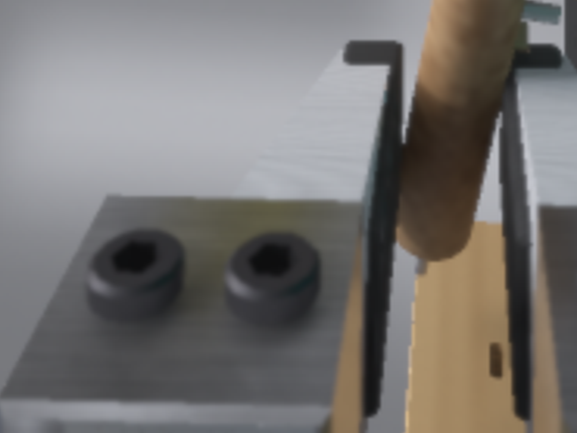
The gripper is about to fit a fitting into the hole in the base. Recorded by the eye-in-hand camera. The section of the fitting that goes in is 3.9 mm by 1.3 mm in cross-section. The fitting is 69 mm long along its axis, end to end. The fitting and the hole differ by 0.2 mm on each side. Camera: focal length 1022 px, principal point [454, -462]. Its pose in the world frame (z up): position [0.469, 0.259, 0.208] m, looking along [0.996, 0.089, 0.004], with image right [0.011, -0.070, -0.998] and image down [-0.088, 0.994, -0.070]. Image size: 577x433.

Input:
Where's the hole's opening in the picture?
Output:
[496, 360]

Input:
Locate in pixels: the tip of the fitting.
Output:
[421, 259]

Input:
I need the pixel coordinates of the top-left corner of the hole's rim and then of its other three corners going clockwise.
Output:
[488, 342], [503, 343], [505, 378], [489, 377]

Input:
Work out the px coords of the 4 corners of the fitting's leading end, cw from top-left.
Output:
[417, 242], [428, 244], [426, 277], [414, 275]

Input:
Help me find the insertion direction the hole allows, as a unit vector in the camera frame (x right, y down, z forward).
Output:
[-0.07, 0.99, 0.09]

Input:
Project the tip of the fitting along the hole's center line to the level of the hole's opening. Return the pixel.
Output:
[417, 313]

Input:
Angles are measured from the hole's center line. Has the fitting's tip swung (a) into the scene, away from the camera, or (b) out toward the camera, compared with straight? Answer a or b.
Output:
a

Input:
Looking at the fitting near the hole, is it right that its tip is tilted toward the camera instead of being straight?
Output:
No

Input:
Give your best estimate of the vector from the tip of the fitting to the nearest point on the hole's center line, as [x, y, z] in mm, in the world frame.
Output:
[-5.1, 0.0, -8.7]

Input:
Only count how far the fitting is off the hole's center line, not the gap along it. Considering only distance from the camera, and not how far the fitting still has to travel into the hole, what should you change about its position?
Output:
Move it closer to the camera

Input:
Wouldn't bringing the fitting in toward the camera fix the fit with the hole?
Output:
Yes

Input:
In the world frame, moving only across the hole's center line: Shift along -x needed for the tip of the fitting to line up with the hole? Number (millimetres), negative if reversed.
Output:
5.1

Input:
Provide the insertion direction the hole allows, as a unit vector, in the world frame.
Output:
[0.00, 1.00, 0.00]

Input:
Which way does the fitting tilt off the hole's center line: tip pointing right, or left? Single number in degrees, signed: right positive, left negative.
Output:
-7

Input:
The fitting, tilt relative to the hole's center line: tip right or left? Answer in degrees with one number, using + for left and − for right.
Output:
7
